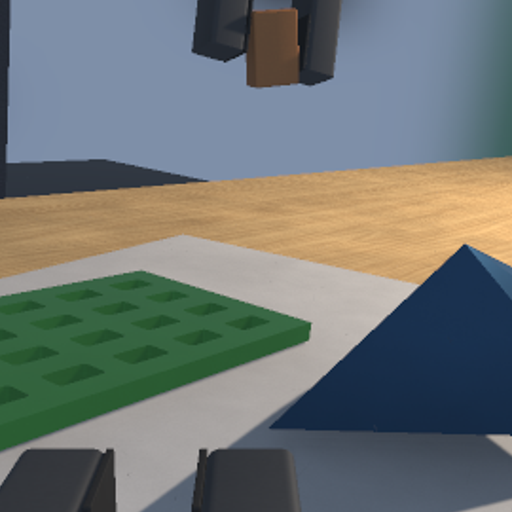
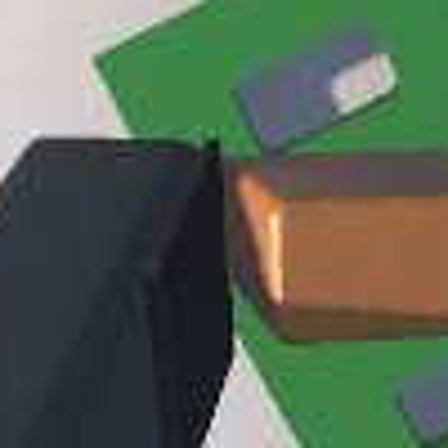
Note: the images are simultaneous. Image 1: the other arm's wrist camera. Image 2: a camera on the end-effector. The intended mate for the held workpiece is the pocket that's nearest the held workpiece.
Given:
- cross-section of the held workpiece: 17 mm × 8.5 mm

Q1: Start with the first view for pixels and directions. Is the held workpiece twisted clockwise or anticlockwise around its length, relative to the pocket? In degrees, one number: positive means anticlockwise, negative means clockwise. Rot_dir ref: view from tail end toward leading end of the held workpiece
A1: -27
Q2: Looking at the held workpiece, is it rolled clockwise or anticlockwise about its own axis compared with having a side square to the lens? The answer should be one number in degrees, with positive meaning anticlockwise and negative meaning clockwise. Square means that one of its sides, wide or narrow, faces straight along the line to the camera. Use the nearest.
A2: 27
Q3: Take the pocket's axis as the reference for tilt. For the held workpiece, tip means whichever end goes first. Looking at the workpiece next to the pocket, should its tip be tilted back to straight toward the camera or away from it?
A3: Its tip should be tilted back toward the camera.
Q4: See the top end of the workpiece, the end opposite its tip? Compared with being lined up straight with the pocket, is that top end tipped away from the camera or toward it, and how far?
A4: Toward the camera, 6 degrees.
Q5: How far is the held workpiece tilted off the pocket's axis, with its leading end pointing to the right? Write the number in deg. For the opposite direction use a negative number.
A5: 8
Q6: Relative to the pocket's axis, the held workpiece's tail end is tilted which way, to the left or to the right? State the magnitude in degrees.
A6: Left, 8 degrees
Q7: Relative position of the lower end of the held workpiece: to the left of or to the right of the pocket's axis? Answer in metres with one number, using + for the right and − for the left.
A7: 0.000
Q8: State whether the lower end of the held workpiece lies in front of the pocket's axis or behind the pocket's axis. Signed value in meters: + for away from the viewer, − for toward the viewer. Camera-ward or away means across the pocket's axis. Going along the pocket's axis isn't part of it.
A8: -0.001
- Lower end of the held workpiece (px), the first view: (273, 85)
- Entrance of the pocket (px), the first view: (247, 322)
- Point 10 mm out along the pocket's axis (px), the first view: (250, 297)
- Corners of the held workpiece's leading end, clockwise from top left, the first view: (247, 86), (287, 82), (298, 83), (257, 88)
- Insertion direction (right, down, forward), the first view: [-0.10, 0.96, 0.27]
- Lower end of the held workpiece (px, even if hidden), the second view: (334, 210)
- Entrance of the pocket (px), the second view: (315, 89)
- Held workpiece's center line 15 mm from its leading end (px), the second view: (380, 243)
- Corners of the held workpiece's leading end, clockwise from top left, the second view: (222, 160), (443, 154), (444, 257), (224, 266)
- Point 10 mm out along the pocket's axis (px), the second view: (316, 98)
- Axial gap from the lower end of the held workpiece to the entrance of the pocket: 0.088 m
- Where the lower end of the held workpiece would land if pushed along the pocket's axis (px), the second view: (319, 86)
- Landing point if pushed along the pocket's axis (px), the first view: (247, 323)
